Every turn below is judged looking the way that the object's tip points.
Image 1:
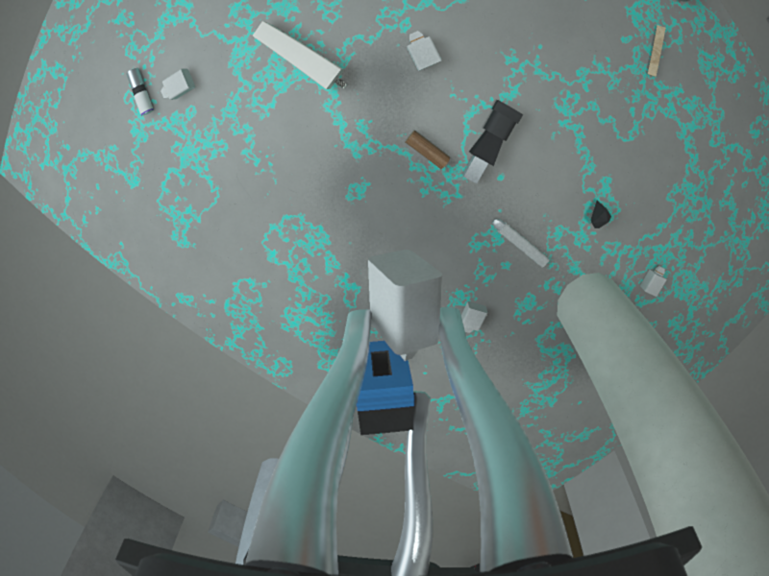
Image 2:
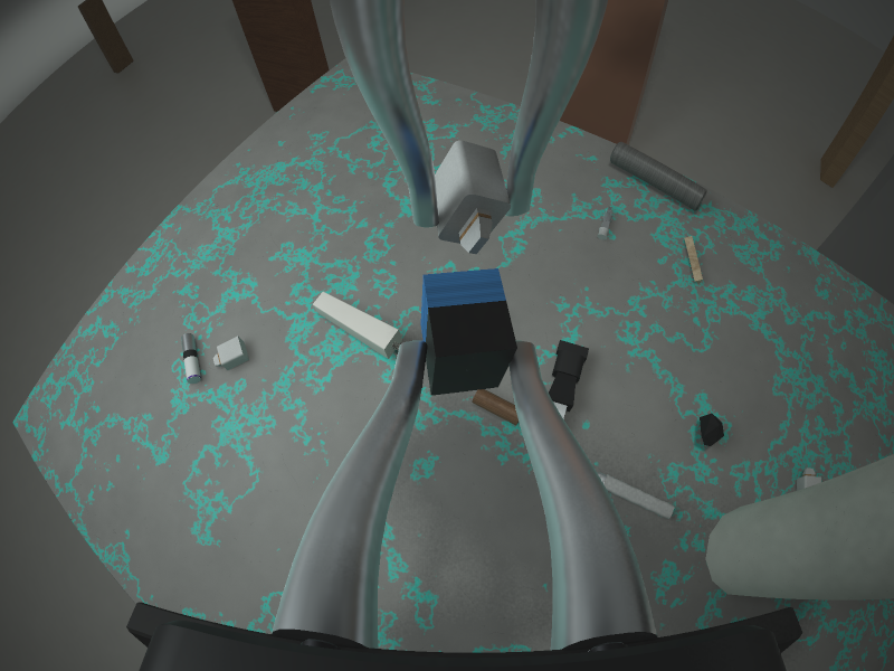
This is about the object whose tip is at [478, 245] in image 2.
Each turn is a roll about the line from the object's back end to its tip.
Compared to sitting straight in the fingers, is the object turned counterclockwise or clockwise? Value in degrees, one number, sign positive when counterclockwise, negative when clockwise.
27
